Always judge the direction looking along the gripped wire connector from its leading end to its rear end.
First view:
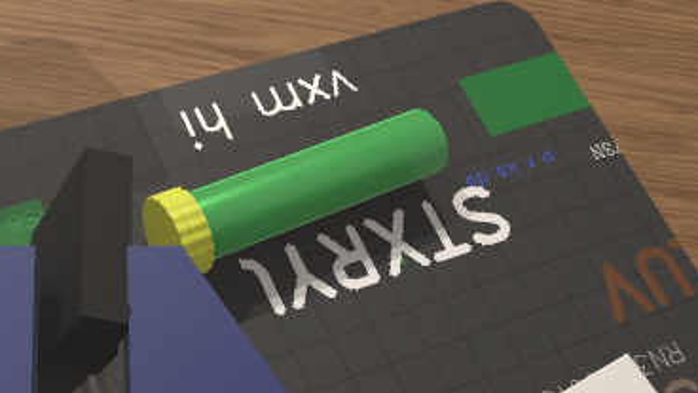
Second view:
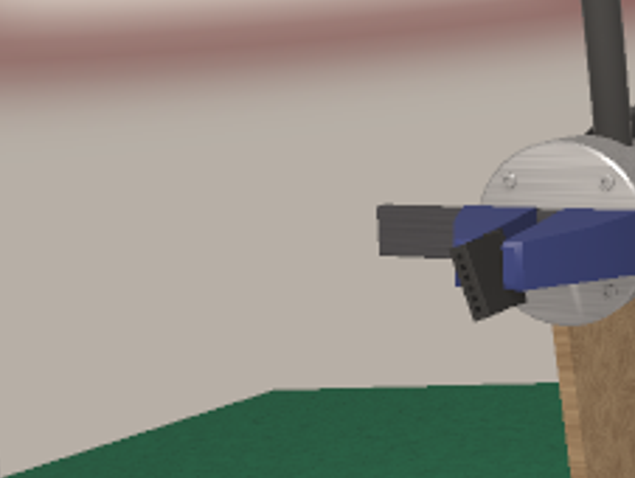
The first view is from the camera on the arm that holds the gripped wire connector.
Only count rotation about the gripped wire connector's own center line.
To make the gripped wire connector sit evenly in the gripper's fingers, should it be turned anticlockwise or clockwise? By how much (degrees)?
clockwise, 19°

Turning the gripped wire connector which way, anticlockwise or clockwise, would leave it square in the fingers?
clockwise

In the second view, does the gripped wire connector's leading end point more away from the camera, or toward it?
toward
